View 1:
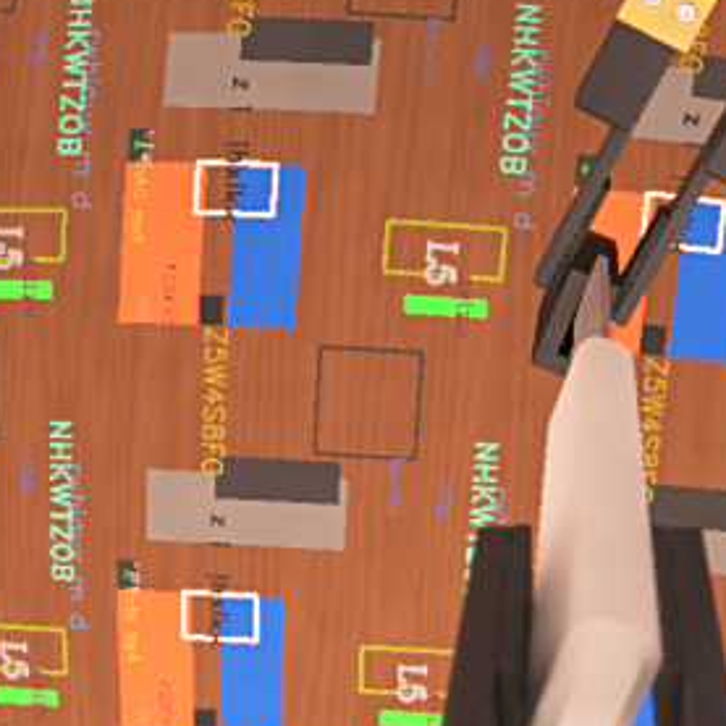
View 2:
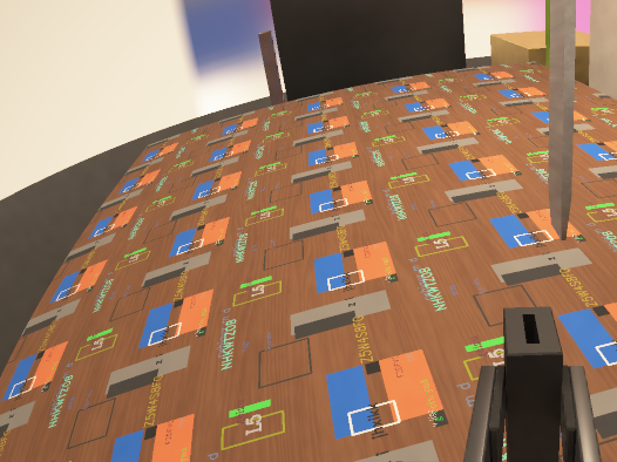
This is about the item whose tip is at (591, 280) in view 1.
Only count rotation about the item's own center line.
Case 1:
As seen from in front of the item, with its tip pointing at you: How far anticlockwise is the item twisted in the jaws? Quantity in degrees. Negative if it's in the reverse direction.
20
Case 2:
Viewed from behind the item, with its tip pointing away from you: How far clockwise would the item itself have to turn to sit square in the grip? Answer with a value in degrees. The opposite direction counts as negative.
-20
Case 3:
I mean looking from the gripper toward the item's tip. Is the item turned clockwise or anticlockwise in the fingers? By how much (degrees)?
Clockwise, 20°
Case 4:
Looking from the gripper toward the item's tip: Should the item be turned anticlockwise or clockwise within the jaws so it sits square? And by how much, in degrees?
Anticlockwise, 20°
